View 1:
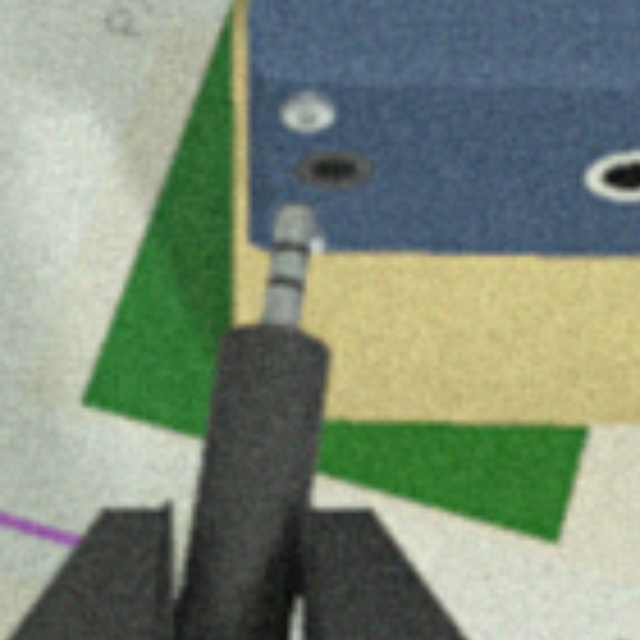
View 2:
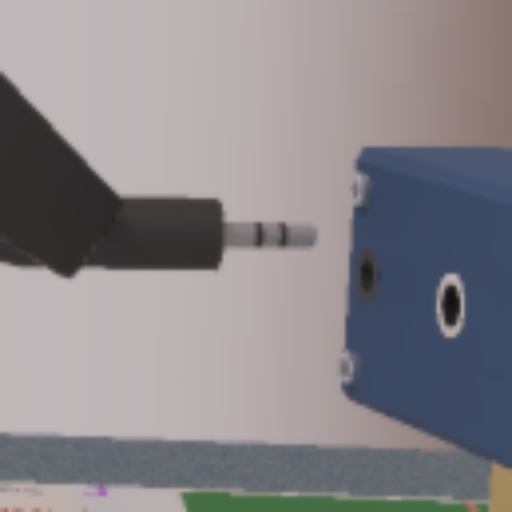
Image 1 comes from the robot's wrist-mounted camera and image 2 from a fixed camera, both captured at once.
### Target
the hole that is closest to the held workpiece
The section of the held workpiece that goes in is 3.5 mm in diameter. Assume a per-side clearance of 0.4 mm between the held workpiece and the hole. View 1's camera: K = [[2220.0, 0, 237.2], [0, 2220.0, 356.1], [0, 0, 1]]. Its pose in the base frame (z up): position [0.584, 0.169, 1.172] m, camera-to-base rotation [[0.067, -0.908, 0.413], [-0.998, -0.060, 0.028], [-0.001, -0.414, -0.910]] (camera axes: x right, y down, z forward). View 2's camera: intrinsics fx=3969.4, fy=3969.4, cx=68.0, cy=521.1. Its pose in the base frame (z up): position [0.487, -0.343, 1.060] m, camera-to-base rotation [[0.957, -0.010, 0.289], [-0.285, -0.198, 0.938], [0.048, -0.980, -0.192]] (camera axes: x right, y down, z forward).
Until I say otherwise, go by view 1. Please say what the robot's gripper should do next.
Tilt the held workpiece's rear end 7° to the right, pivoting on its tip. Move the held workpiece 3.3 mm to the right and 5.1 mm further from the camera. Then push it straight in.
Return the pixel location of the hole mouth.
[333, 170]
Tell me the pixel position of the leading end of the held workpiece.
[297, 209]
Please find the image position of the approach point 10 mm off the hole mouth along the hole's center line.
[333, 265]
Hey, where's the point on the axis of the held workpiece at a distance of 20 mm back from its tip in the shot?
[266, 410]
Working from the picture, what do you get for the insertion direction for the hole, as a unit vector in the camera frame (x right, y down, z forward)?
[0.02, -0.91, 0.41]
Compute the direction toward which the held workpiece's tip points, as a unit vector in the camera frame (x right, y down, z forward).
[0.14, -0.90, 0.41]
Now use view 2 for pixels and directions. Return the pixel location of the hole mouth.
[367, 275]
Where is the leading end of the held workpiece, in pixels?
[313, 236]
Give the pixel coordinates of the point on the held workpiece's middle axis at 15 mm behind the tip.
[208, 234]
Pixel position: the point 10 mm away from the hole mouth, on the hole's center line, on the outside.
[300, 275]
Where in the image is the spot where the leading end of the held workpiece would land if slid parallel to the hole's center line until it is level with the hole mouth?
[359, 236]
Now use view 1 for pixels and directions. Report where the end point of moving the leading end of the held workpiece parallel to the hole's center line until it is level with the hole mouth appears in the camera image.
[298, 142]
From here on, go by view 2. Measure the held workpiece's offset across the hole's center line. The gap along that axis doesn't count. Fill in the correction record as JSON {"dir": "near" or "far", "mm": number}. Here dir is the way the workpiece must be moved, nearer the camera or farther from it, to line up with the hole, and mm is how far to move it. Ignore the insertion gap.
{"dir": "near", "mm": 2.7}
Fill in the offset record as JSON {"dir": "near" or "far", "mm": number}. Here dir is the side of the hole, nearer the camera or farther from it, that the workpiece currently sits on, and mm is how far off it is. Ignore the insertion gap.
{"dir": "far", "mm": 2.7}
